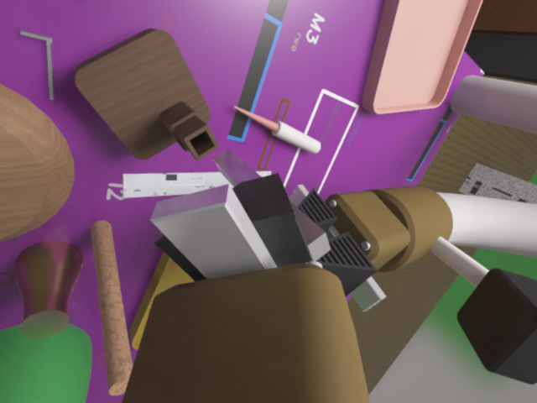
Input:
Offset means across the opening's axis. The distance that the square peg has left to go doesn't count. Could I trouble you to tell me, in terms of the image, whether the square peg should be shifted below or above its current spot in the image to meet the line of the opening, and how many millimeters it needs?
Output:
Above, 2 mm
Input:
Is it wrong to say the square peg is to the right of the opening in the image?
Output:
No
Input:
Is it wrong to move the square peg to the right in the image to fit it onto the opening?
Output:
Yes
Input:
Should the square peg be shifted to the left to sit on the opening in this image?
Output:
Yes
